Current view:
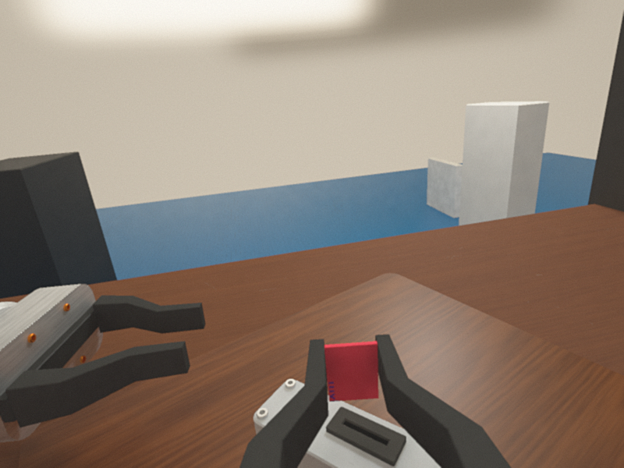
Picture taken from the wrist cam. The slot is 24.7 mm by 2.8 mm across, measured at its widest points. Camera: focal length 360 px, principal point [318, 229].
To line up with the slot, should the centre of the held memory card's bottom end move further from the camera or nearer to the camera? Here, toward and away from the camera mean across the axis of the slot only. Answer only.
further
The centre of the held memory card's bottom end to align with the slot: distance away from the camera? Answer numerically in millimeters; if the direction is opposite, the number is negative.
1.0
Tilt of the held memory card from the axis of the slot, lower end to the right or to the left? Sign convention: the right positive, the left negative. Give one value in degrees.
0
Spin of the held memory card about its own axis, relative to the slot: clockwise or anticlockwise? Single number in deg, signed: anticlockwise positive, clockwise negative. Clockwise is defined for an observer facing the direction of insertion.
35
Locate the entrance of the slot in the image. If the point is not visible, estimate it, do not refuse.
[365, 431]
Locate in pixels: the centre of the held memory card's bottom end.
[353, 398]
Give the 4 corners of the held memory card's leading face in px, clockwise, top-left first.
[328, 398], [378, 395], [378, 398], [329, 402]
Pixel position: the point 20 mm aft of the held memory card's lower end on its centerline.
[351, 365]
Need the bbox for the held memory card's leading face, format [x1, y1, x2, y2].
[328, 395, 378, 402]
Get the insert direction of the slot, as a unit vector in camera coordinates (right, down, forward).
[0.08, 0.94, 0.34]
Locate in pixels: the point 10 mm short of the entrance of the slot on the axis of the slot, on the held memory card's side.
[364, 416]
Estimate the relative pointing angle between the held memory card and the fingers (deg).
90
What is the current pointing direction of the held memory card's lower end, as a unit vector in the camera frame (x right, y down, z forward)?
[0.08, 0.94, 0.34]
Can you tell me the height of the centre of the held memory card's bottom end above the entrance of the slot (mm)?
22.5
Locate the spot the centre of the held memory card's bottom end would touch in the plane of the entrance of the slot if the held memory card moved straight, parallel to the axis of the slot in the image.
[355, 433]
